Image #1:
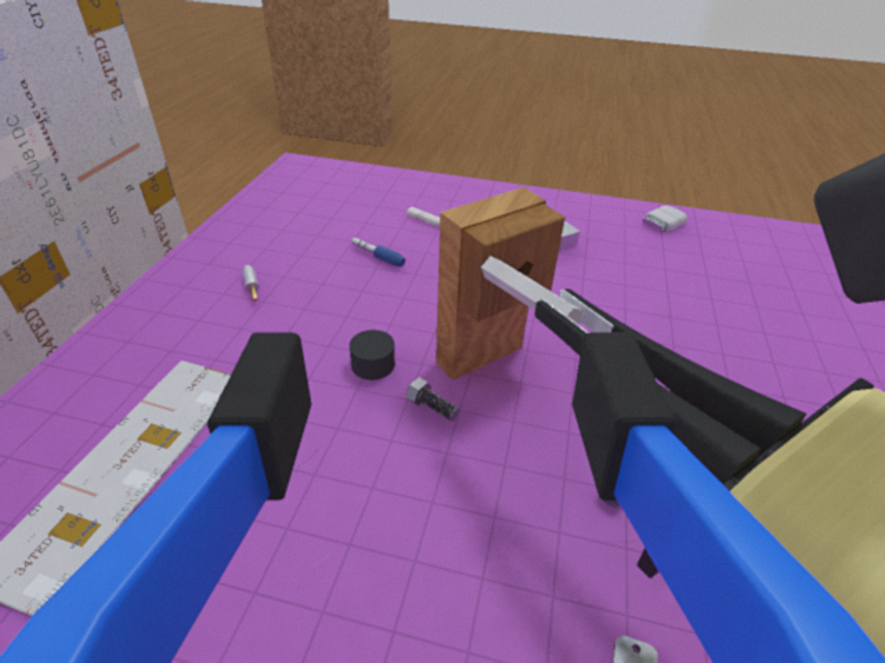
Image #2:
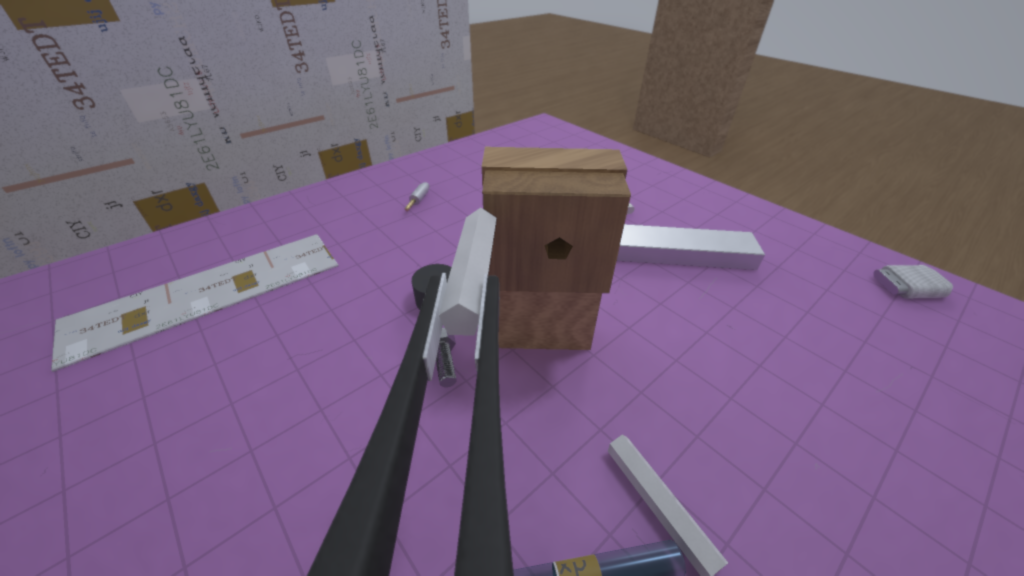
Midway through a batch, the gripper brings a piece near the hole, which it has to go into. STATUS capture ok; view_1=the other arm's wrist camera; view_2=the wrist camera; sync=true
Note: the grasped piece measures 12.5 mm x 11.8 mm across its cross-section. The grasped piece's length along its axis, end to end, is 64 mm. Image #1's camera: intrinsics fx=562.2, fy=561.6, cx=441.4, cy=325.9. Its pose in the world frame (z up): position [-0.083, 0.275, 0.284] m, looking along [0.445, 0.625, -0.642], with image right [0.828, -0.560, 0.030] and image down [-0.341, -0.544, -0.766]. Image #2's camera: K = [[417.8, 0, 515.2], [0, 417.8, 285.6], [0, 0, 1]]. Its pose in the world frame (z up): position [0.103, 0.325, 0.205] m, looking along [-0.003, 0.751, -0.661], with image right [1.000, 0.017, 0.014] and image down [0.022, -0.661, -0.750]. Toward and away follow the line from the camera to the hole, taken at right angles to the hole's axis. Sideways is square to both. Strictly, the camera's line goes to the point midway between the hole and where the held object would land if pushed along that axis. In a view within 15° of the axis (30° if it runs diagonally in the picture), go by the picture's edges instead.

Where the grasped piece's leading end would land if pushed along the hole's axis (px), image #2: [482, 213]
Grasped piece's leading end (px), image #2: [481, 222]
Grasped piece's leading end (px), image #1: [490, 266]
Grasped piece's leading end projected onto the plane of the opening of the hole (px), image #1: [483, 261]
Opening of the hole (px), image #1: [525, 270]
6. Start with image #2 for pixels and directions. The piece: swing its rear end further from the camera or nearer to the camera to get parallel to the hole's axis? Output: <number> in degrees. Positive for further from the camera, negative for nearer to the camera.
+6
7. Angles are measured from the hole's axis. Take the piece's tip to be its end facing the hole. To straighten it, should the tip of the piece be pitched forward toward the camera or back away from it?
The tip should be pitched forward toward the camera.
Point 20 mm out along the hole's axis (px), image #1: [547, 286]
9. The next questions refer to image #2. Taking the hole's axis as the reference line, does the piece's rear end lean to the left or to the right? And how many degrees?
Left, 1 degree
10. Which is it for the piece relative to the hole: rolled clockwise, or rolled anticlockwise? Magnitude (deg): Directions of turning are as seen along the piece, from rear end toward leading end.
Anticlockwise, 1 degree
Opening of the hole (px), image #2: [558, 249]
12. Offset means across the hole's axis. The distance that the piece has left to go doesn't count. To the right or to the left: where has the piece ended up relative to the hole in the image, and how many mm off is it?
To the left, 33.4 mm
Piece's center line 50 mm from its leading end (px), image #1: [552, 306]
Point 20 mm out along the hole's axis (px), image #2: [561, 278]
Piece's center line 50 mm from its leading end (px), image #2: [466, 293]
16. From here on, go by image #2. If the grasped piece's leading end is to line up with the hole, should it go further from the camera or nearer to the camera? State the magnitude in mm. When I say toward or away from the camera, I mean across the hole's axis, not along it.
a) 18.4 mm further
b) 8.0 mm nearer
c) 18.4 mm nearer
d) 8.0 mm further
a
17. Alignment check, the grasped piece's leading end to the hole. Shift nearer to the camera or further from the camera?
Further
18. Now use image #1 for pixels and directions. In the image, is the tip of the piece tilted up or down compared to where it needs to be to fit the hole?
down
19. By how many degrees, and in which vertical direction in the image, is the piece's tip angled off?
4° down
